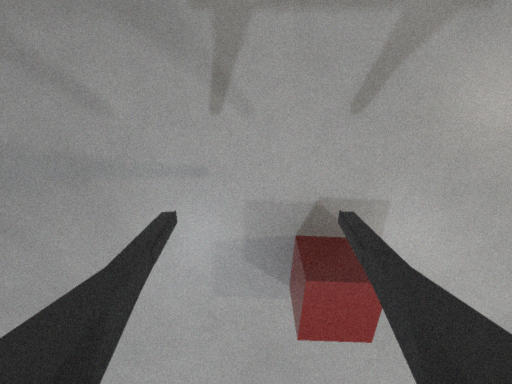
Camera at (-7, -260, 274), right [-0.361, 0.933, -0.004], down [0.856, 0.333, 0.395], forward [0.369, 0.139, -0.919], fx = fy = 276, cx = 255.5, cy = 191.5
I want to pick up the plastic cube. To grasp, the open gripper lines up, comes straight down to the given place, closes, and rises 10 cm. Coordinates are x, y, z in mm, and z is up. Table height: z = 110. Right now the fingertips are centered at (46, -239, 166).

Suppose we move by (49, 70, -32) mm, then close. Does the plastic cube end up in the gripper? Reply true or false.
true
